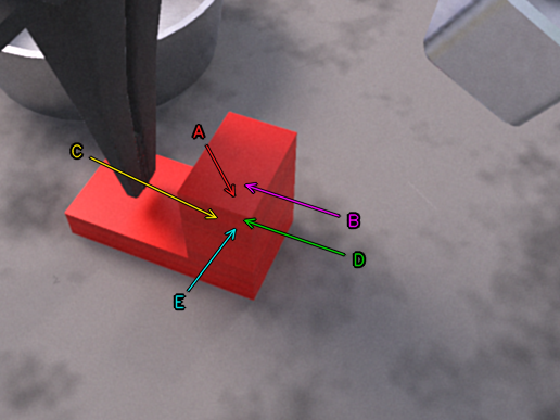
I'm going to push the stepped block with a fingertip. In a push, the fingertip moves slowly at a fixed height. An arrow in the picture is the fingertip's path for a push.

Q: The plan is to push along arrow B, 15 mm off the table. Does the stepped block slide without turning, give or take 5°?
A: No
